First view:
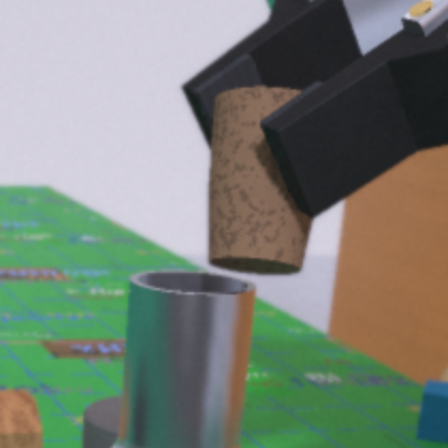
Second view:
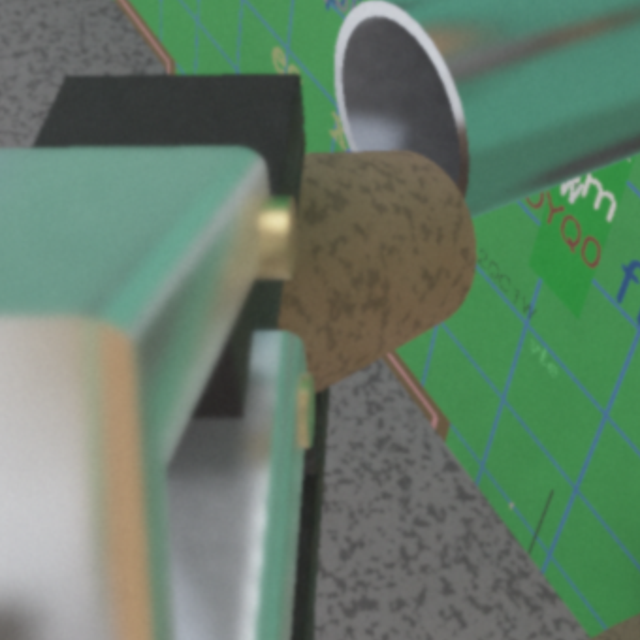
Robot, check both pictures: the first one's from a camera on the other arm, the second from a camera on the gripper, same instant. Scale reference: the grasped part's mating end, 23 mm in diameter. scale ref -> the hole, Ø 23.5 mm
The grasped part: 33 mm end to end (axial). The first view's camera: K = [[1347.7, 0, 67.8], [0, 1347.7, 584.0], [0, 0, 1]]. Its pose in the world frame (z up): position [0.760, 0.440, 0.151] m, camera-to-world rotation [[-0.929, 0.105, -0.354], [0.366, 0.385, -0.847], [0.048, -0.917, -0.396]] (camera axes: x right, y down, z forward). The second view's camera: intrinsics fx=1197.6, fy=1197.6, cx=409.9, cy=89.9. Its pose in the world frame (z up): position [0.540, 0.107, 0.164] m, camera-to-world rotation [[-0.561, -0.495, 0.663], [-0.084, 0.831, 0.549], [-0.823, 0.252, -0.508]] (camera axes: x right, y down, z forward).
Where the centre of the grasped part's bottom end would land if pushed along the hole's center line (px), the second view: [440, 225]
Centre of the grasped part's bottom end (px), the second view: [405, 238]
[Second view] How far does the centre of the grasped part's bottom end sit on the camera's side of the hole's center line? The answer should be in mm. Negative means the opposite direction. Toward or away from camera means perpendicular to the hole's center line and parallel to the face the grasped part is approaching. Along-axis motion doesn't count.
1.1
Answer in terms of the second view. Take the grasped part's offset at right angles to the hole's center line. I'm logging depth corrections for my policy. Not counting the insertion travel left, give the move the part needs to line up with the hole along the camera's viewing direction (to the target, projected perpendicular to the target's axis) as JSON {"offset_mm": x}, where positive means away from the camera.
{"offset_mm": 1.1}
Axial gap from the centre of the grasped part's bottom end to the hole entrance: 4.6 mm
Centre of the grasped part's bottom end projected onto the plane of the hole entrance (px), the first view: [252, 288]
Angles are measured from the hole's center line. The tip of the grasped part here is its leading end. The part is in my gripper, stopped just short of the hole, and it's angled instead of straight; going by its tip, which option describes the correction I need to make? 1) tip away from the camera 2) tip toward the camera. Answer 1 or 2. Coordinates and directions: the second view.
2
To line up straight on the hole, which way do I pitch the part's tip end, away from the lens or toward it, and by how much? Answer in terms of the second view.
Toward the lens, 19°
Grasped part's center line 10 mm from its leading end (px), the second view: [341, 257]
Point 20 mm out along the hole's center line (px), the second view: [236, 169]
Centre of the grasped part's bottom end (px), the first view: [254, 266]
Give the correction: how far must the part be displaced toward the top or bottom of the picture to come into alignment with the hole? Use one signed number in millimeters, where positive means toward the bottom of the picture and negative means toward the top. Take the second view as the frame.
-12.8 mm
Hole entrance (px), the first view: [192, 282]
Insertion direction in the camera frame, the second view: [0.82, -0.25, 0.51]
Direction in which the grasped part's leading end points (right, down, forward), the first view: [-0.11, 0.99, 0.07]
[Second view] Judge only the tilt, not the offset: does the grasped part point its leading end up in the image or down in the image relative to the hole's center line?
Down
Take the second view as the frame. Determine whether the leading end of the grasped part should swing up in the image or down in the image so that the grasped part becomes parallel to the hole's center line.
Up
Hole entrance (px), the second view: [397, 118]
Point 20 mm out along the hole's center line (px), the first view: [200, 184]
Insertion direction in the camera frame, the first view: [-0.05, 0.92, 0.40]
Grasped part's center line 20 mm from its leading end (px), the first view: [266, 168]
